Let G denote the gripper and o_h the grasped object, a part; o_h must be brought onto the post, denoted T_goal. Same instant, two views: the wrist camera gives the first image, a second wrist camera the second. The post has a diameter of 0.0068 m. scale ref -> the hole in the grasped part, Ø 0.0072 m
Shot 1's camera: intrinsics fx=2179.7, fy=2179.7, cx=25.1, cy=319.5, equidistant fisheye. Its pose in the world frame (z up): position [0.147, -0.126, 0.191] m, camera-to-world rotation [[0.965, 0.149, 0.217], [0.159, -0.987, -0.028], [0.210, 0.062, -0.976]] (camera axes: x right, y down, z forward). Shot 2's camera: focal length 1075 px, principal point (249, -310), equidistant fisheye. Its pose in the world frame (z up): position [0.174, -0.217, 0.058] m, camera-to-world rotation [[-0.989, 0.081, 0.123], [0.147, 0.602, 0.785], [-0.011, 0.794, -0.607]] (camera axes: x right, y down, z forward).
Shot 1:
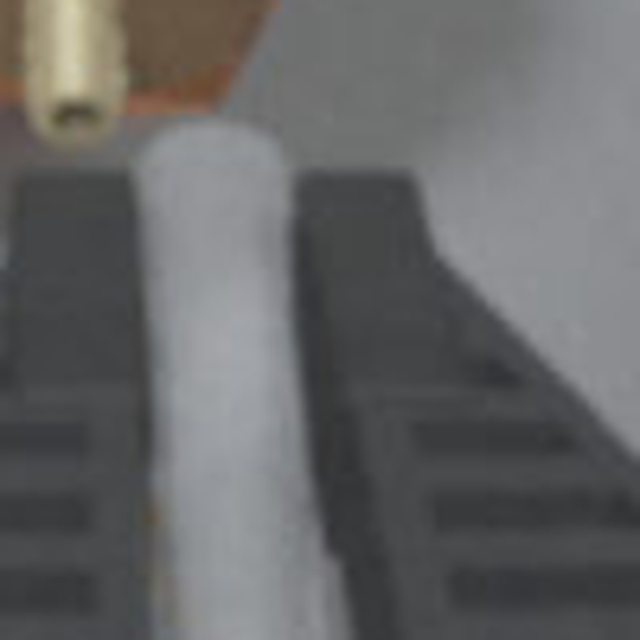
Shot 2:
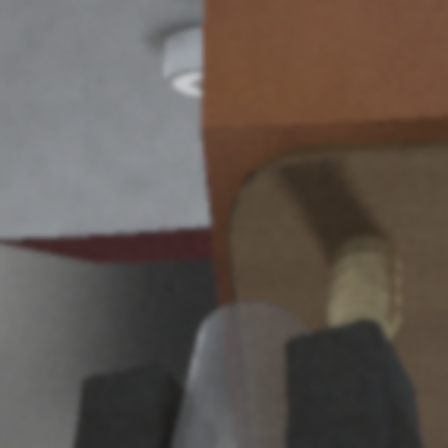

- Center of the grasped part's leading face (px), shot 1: (209, 170)
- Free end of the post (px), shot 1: (75, 119)
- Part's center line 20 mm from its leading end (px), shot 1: (223, 421)
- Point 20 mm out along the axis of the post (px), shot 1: (80, 378)
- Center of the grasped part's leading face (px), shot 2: (255, 343)
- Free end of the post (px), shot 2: (362, 334)
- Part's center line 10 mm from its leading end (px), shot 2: (244, 413)
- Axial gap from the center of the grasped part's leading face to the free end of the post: 2 mm
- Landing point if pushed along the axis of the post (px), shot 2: (258, 331)
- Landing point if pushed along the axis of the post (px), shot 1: (207, 148)
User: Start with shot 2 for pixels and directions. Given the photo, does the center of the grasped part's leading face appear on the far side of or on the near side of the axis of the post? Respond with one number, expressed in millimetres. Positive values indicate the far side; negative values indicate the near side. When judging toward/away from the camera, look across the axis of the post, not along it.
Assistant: +1
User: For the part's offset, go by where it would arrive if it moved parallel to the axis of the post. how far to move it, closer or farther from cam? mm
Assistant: closer, 1 mm
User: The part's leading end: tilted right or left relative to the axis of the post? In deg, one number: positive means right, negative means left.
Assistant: -2
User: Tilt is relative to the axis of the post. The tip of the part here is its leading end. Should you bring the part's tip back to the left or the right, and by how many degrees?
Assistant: The right, 2°
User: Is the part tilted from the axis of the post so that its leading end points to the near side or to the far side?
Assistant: Near side
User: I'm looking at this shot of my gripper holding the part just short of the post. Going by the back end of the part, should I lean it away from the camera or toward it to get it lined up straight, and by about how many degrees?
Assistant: Toward the camera, 3°
